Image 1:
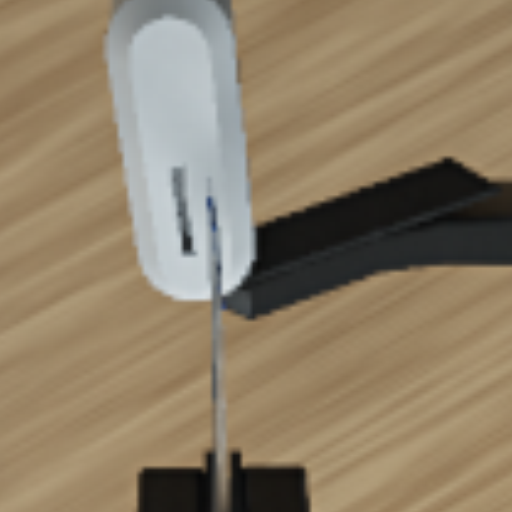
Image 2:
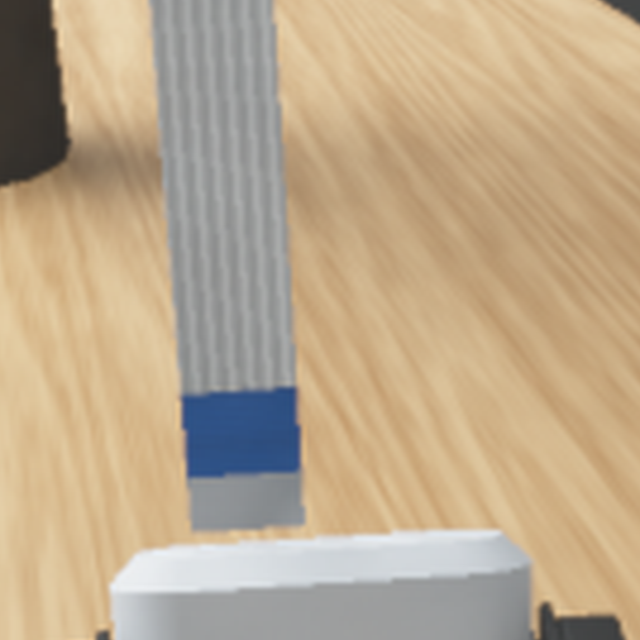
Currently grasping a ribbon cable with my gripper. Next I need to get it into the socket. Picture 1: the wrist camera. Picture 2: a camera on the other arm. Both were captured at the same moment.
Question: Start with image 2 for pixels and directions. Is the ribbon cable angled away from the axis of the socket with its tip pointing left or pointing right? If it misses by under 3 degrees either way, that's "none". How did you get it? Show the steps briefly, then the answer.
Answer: Tip at [248, 529]
30 mm back along its center line: [217, 91]
If it were straight, that would be at [218, 91]
The difference has a component of 0.6 px left
At about 14.59 px/mm, that's 0.6 / 14.59 = 0.0 mm
Its back end leans asin(0.0 / 30) = 0° that way
Answer: none

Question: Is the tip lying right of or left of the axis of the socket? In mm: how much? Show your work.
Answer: Tip at [248, 529], socket at [254, 546]
Gap along the axis ≈ 1.6 mm
Pushed straight in, it lands at [249, 551]
Its miss has a component of 5.4 px left
Scale that way ≈ 13.31 px/mm
Offset = 5.4 / 13.31 = 0.4 mm
Answer: Left, 0.4 mm

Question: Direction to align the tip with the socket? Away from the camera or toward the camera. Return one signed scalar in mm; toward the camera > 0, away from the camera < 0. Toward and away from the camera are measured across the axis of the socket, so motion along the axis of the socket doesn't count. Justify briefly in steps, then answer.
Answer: Image 2: tip at [248, 529], socket at [254, 546]
Image 1: tip at [214, 218], socket at [182, 211]
Let g be the gap along the axis, d the offset away from image 2's camera, and s the offset to the right in image 2
s ≈ -0.4 mm
In image 2 it looks 1.3 mm out along the axis: 0.99 g + 0.11 d = 1.3
In image 1 it looks 3.1 mm across the axis (right is positive): -0.98 d - 0.18 s = 3.1
Solving: g = 1.7 mm, d = -3.1 mm
Answer: -3.1

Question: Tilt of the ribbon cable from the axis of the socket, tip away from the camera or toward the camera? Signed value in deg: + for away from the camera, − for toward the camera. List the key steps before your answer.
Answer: Tip at [248, 529]
30 mm back along its center line: [217, 91]
If it were straight, that would be at [218, 91]
The difference has a component of 0.2 px toward the camera
At about 3.05 px/mm, that's 0.2 / 3.05 = 0.1 mm
Its back end leans asin(0.1 / 30) = 0° that way
Answer: 0
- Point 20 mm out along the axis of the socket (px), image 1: [180, 317]
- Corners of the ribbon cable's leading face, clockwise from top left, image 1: [207, 177], [211, 176], [221, 257], [217, 257]
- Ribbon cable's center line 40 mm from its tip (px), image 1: [221, 465]
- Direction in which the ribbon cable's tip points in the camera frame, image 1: [0.02, -0.65, 0.76]
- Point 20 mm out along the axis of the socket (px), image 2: [236, 271]
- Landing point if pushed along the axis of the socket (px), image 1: [214, 210]

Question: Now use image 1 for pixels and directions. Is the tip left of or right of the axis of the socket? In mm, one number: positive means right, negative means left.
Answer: 3.1

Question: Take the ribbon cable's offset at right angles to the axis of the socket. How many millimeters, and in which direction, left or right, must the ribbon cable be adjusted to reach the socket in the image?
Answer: 3.1 mm, left
